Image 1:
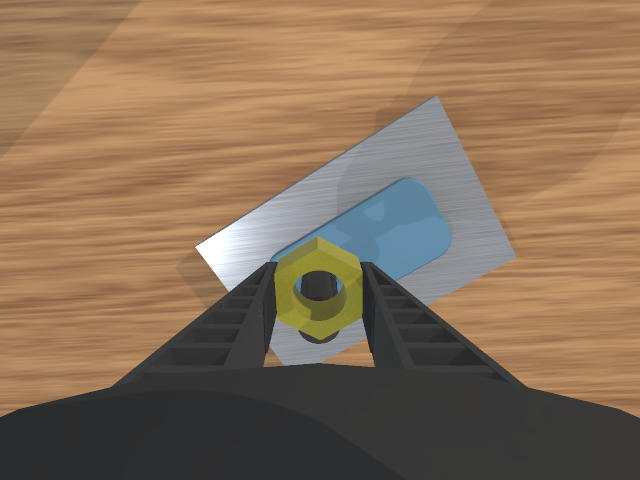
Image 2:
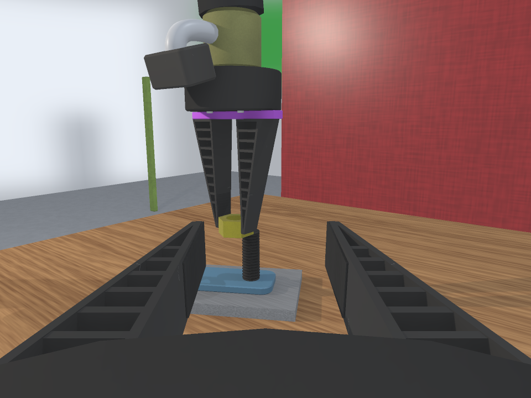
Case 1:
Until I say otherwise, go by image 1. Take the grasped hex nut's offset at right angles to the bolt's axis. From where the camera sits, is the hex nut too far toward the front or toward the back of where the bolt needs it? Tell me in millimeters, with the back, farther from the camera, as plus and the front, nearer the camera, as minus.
-17.9 mm

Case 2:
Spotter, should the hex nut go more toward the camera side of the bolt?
No
